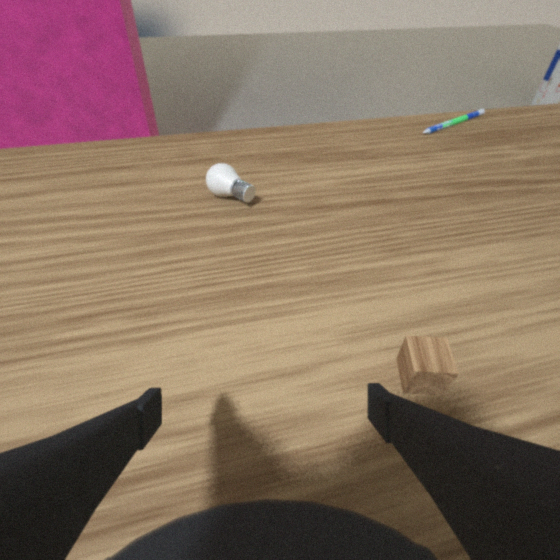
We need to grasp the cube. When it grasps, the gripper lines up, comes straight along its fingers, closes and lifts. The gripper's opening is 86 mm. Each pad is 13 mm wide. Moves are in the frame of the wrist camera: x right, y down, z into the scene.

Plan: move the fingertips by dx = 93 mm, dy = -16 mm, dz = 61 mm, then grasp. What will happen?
It's held firmly, and lifts cleanly.
